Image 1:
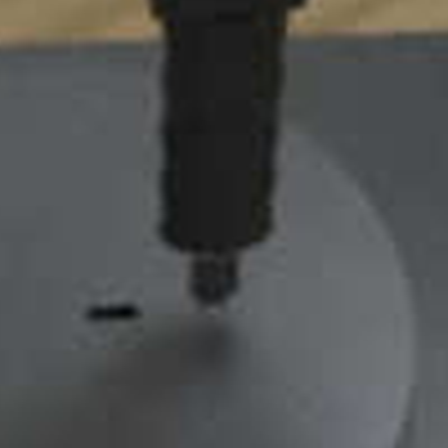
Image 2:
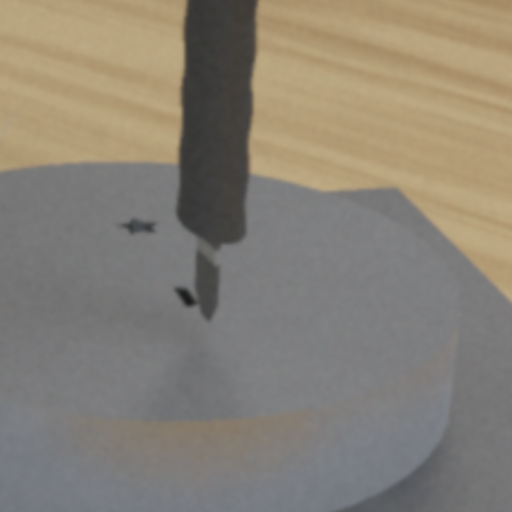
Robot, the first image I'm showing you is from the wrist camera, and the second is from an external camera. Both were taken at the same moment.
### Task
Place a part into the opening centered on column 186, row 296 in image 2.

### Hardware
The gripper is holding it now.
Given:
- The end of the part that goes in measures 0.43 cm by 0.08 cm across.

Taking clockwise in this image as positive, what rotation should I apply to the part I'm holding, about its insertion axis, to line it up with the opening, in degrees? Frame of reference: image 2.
+9°
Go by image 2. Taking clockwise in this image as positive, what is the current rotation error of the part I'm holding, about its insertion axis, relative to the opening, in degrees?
-9°
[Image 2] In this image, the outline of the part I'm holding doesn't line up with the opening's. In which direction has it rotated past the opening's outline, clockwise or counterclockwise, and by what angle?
Counterclockwise, 9°.
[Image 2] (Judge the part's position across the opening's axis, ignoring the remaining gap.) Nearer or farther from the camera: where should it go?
farther
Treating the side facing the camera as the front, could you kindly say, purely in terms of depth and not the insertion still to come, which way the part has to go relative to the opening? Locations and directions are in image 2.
Toward the back
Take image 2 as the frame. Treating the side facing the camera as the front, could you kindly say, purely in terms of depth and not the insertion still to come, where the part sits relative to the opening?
In front of it
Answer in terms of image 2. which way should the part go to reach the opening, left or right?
left
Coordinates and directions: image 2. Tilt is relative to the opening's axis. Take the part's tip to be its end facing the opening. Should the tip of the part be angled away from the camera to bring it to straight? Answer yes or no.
no
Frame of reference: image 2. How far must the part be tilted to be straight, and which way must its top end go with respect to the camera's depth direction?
5 degrees, top end away from the camera
